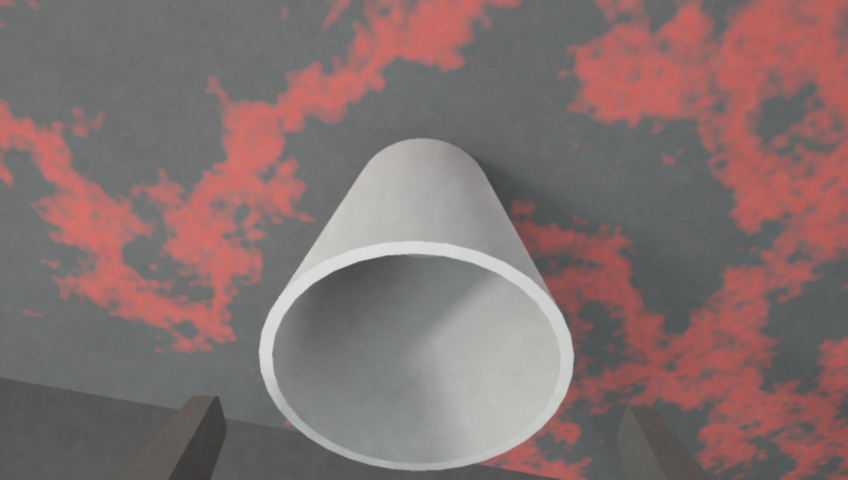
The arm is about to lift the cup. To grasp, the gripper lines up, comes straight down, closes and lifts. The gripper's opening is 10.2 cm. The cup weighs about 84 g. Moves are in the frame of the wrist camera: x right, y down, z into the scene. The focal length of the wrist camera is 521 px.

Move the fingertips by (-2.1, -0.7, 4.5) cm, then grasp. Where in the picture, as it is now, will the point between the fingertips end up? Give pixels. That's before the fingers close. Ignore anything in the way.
(362, 351)

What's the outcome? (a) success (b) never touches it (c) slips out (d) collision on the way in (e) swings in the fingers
d
